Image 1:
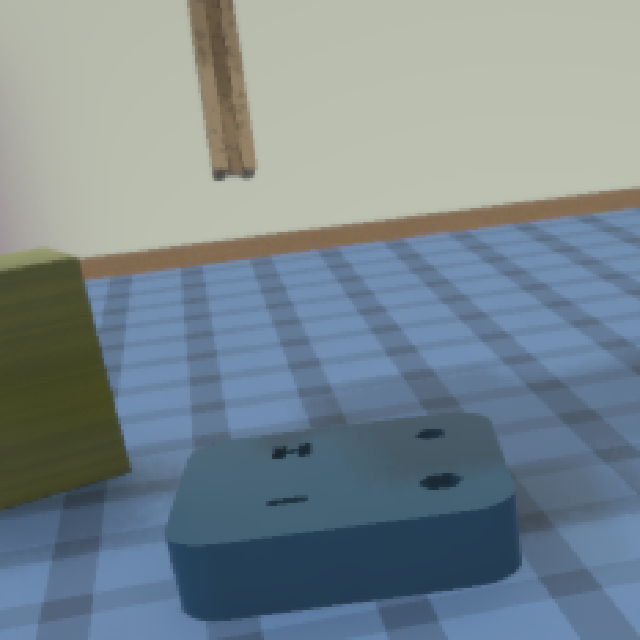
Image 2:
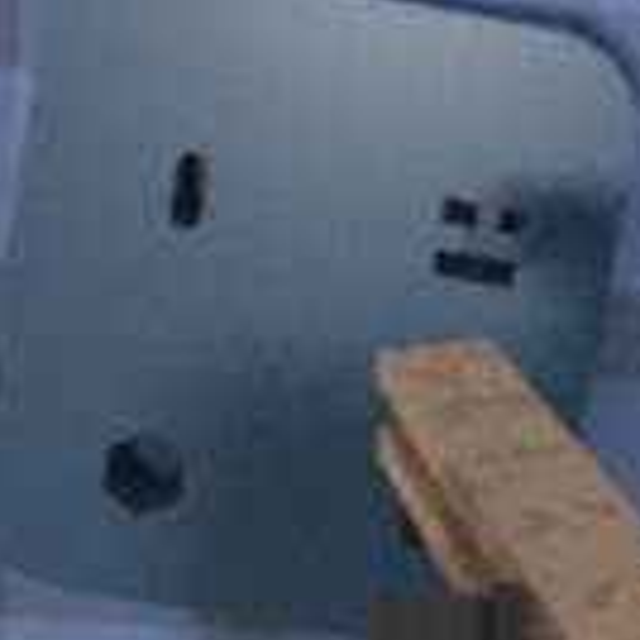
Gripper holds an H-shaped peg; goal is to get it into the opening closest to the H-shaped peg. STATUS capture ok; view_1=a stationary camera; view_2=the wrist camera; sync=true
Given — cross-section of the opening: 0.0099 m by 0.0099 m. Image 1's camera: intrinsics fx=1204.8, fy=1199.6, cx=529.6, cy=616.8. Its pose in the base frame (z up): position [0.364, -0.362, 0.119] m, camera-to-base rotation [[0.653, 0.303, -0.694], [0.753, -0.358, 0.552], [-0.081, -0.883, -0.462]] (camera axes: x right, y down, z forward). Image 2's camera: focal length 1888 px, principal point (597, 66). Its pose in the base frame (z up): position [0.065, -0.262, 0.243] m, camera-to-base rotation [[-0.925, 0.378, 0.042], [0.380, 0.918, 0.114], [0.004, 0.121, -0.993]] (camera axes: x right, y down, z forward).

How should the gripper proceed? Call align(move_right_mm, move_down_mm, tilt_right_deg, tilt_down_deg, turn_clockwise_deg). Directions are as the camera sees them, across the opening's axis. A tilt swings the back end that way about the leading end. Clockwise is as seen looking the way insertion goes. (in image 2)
align(-0.2, 1.5, -18, -4, 10)
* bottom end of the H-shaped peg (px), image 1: (234, 175)
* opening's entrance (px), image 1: (292, 451)
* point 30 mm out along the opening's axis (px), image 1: (270, 336)
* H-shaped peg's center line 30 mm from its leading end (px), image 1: (215, 38)
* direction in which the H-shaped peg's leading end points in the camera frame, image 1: [0.11, 0.98, 0.15]
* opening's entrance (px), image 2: (478, 242)
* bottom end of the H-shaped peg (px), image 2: (433, 396)
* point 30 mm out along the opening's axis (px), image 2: (461, 303)
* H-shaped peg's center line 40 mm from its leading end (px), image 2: (579, 607)
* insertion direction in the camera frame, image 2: [0.00, -0.12, 0.99]
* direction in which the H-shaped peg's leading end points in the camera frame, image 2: [-0.32, -0.18, 0.93]
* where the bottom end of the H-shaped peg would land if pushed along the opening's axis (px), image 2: (479, 230)
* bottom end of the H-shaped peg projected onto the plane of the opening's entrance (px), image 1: (286, 452)
